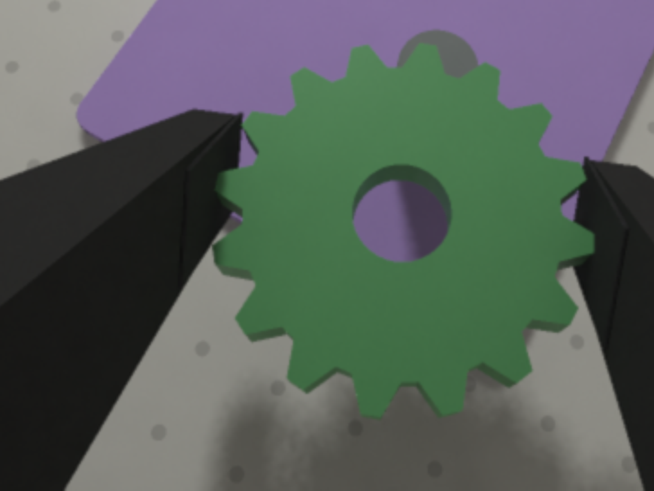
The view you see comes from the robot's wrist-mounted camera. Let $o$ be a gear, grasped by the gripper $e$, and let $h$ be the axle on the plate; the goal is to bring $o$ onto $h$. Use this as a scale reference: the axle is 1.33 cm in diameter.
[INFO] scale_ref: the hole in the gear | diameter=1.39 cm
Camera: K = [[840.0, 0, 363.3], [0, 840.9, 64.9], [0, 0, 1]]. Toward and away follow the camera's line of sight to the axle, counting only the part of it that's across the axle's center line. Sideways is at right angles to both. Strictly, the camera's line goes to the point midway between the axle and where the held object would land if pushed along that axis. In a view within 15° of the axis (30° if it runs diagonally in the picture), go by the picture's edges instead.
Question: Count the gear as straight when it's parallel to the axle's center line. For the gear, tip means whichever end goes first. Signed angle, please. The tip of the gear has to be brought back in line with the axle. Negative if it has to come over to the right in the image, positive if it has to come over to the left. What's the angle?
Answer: 4°

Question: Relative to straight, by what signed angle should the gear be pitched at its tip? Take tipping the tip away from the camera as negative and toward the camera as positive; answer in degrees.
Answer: -2°

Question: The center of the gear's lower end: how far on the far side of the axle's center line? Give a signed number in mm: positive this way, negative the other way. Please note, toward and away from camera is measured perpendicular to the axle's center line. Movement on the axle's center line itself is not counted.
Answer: -27.4

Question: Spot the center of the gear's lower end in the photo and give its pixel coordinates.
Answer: (400, 225)

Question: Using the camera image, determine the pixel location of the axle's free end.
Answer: (438, 67)

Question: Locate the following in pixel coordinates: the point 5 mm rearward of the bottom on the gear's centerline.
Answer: (401, 216)

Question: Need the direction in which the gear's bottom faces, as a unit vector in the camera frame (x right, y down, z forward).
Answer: [0.01, 0.43, 0.90]

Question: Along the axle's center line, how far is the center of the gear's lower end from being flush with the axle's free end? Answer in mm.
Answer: 3.7 mm

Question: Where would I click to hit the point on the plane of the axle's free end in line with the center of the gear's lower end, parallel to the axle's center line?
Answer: (398, 230)
